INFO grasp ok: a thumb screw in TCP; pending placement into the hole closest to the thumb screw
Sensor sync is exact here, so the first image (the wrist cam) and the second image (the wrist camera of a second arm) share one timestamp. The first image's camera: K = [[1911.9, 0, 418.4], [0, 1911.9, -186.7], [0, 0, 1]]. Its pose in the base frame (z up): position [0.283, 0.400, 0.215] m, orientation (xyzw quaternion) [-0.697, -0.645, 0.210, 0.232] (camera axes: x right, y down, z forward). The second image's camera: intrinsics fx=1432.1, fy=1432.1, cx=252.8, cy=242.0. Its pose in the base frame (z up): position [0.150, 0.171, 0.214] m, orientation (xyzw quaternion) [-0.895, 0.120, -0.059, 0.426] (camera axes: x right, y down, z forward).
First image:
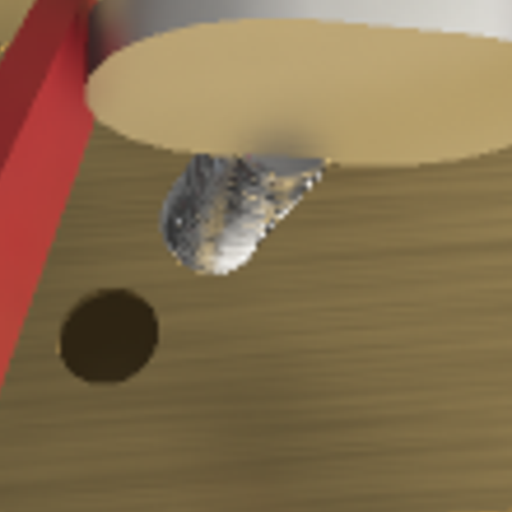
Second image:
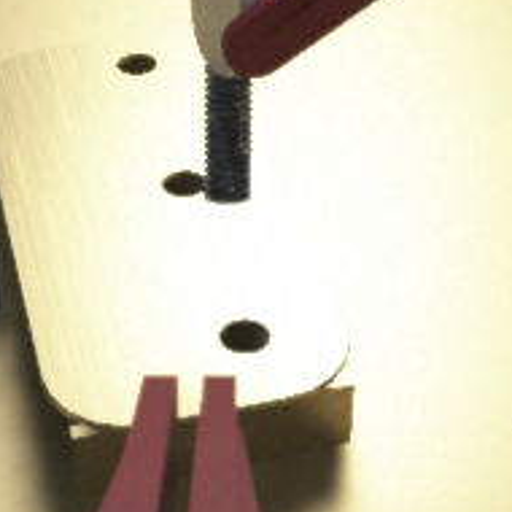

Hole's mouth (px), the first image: [108, 335]
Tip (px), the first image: [207, 224]
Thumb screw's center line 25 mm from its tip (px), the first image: [283, 129]
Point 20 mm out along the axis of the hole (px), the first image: [82, 258]
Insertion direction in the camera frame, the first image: [-0.01, 0.60, 0.80]
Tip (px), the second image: [227, 198]
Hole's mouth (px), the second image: [244, 336]
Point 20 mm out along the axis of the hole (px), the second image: [244, 259]
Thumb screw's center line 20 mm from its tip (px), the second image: [227, 98]
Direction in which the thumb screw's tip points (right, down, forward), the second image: [-0.01, 0.95, 0.32]
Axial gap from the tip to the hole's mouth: 25.4 mm
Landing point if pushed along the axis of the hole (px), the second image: [228, 296]
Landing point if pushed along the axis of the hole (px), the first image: [227, 325]

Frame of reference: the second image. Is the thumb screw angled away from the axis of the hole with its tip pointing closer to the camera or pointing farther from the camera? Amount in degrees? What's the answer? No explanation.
20.3° closer

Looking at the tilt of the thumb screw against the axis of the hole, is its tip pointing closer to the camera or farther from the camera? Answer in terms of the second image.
Closer

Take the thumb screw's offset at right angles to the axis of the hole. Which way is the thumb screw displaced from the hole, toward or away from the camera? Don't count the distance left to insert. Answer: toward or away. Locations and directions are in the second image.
away

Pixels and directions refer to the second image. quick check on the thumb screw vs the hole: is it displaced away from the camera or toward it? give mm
away from the camera, 12.2 mm
